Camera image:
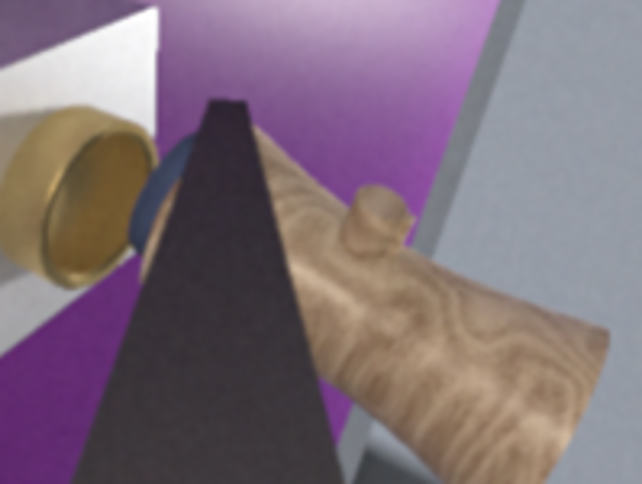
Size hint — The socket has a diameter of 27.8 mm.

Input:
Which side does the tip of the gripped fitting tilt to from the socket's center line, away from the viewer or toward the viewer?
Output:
toward
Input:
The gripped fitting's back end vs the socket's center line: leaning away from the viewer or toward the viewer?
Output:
away
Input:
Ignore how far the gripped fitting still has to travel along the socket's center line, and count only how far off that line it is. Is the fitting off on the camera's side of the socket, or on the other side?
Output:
the other side
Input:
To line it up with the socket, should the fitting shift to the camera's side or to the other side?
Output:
the camera's side
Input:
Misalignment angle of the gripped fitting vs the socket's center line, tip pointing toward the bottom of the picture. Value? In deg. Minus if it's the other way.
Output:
-9
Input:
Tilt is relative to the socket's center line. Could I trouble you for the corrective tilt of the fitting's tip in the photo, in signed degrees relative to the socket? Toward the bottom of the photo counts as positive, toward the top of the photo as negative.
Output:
+9°
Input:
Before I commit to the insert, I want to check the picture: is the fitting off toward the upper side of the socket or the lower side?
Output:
It's off toward the upper side in the picture.
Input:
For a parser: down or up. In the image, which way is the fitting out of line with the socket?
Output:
up
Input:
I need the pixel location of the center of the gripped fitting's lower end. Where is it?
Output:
(171, 189)
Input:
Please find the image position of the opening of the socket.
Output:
(105, 206)
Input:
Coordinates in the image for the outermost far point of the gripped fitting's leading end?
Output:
(192, 198)
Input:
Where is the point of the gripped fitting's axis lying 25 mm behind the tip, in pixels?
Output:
(280, 258)
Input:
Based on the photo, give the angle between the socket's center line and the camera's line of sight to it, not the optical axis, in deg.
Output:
57
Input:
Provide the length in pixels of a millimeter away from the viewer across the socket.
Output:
3.0
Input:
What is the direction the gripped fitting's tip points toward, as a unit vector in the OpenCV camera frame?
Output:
[-0.82, -0.47, 0.32]
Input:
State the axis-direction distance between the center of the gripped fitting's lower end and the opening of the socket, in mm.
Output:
8
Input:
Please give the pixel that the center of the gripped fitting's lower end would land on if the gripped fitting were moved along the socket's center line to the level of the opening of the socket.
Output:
(140, 176)
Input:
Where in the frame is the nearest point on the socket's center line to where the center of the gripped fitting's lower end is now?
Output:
(136, 220)
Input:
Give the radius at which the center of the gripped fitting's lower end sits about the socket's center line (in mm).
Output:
11
